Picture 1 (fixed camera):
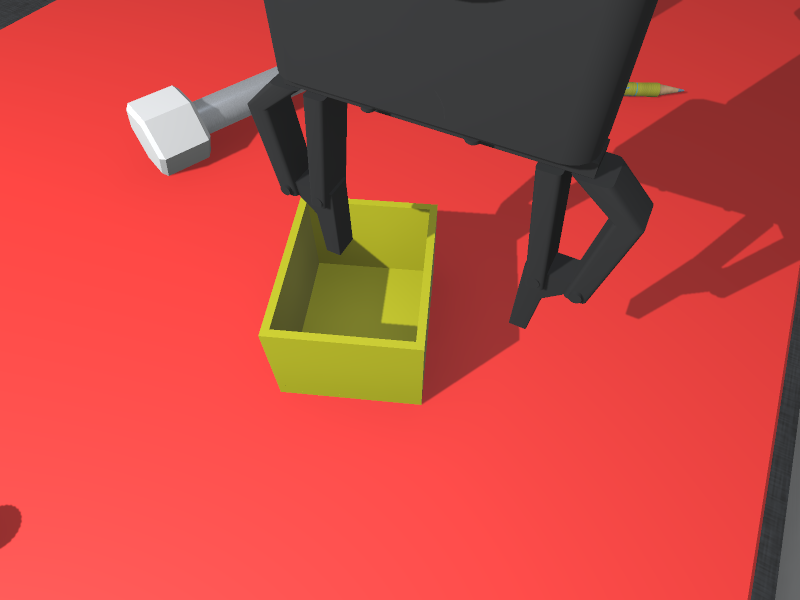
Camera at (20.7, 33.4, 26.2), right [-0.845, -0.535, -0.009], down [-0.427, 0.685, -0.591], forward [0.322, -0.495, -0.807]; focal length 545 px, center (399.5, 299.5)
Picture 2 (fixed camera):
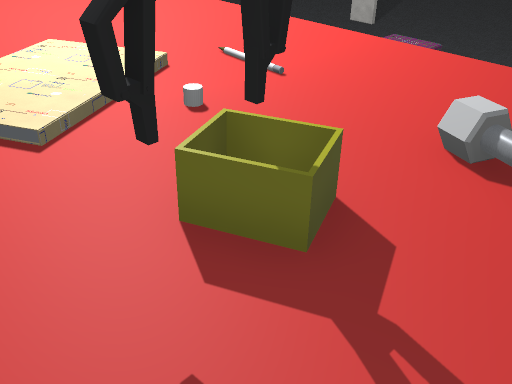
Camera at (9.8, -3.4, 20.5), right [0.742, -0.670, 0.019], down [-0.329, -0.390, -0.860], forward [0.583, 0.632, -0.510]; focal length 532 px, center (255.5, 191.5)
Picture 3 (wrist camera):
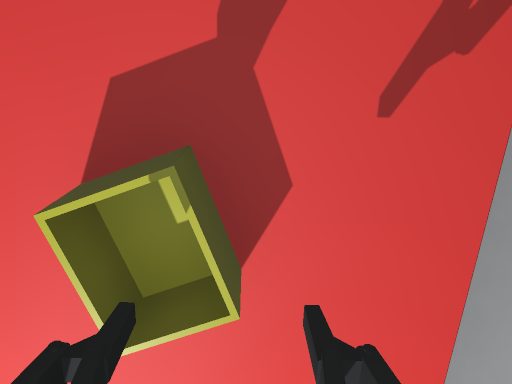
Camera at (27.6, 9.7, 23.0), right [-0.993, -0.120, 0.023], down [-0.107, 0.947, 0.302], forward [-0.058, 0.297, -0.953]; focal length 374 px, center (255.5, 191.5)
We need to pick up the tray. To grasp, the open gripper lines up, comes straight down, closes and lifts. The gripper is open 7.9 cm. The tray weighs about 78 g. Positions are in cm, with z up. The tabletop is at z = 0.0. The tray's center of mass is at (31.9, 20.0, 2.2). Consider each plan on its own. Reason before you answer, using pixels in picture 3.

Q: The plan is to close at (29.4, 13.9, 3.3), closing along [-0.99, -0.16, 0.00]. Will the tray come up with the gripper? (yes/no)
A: Open fingertips: (130, 153) and (279, 147)
Their height above the table: 3.3 cm
Way in: clear.
The fingers overlap it by 2.2 cm from their tips.
They only catch its edge, so the first finger pushes it aside.
Answer: no

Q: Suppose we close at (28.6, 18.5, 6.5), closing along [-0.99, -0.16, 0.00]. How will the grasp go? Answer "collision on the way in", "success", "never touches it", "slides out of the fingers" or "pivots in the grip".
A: Open fingertips: (124, 263) and (286, 255)
Their height above the table: 6.5 cm
Way in: clear.
Between the pads: nothing. They close 1.0 cm short of it.
Answer: never touches it
